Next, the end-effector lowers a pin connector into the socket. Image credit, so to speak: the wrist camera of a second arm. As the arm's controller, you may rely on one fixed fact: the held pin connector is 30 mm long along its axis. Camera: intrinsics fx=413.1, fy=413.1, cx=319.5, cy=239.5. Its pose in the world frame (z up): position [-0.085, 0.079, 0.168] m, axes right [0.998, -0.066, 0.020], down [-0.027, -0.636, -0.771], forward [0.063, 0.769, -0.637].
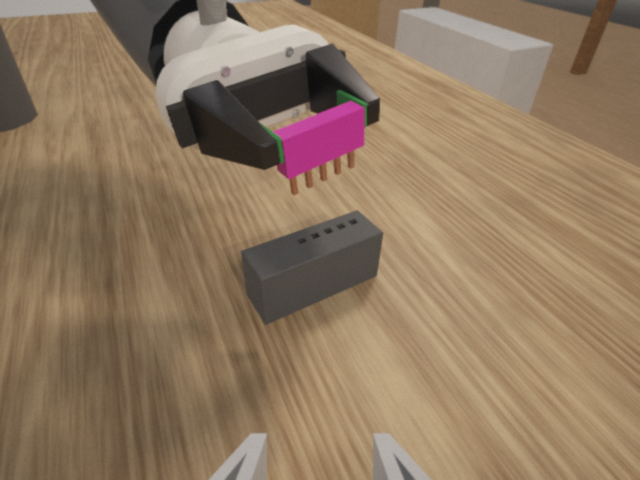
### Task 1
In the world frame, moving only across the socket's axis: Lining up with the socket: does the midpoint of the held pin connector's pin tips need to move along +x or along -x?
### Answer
+x

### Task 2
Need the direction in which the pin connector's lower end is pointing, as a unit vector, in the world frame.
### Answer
[0.10, 0.05, -0.99]

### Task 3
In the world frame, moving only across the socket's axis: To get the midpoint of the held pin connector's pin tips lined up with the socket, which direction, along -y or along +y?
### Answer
+y

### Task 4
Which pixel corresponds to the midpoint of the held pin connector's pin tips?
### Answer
(323, 179)

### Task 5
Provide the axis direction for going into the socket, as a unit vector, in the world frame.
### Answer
[0.00, 0.00, -1.00]

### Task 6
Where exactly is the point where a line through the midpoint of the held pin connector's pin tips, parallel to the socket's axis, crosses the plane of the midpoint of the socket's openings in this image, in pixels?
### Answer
(322, 237)

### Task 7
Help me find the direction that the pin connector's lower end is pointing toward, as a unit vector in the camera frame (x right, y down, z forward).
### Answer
[0.07, 0.73, 0.68]

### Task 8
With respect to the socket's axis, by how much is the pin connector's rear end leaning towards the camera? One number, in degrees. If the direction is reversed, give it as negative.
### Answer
3.6

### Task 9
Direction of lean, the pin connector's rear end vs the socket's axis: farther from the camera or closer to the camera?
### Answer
closer

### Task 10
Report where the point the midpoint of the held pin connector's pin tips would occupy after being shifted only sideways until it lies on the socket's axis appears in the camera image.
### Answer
(330, 173)

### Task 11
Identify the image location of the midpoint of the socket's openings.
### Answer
(327, 230)

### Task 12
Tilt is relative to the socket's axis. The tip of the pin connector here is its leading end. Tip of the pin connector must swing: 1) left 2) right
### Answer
1

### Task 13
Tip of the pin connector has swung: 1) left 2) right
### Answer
2

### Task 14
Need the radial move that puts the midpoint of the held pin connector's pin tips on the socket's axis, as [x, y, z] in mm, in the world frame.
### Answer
[3.5, 5.8, 0.0]

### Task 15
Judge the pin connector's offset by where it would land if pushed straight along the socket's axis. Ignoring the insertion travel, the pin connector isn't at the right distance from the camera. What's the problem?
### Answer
It's too close to the camera.

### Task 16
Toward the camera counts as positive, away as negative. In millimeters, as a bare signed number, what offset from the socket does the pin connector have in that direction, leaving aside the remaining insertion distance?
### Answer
6.1
